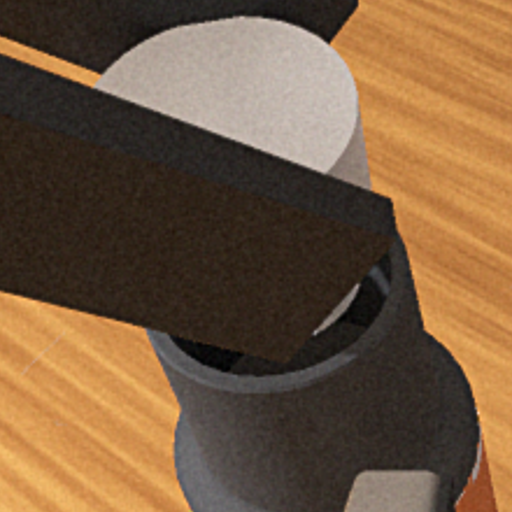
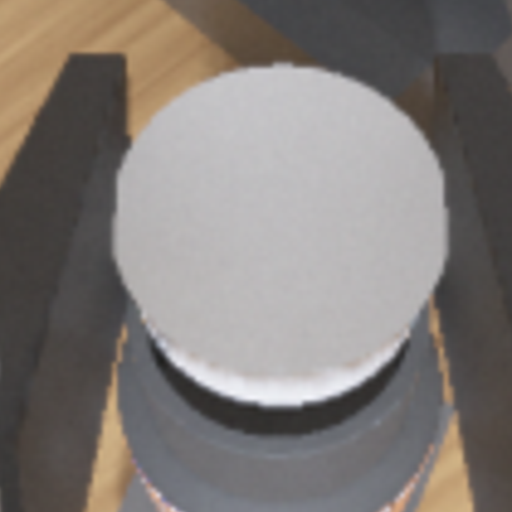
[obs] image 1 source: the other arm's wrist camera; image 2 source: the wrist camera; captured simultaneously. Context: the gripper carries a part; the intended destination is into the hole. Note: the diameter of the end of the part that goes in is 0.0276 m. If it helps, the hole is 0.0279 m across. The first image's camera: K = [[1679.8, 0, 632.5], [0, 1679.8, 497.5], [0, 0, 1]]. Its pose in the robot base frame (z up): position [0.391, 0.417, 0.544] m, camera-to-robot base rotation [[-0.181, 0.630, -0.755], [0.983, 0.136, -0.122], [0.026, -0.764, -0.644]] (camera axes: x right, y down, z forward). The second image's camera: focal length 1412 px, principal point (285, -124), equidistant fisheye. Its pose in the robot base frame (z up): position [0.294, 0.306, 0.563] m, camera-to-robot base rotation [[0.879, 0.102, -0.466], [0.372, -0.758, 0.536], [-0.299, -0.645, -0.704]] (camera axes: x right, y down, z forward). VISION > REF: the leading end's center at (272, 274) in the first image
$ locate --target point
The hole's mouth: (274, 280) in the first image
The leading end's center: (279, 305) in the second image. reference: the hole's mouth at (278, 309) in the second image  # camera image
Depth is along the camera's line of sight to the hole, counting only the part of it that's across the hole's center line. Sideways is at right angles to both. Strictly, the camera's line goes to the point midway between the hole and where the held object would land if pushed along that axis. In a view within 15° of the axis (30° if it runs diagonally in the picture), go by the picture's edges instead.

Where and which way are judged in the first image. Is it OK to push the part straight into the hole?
Yes. It's lined up and straight, so slide it straight in.
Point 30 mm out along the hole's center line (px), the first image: (211, 96)
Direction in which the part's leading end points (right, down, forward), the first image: [0.03, 0.52, 0.86]
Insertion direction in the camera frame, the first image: [0.03, 0.52, 0.85]
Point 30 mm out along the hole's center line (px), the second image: (276, 203)
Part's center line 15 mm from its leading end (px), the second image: (280, 257)
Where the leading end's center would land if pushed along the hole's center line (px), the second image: (279, 309)
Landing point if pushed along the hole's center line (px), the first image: (274, 281)
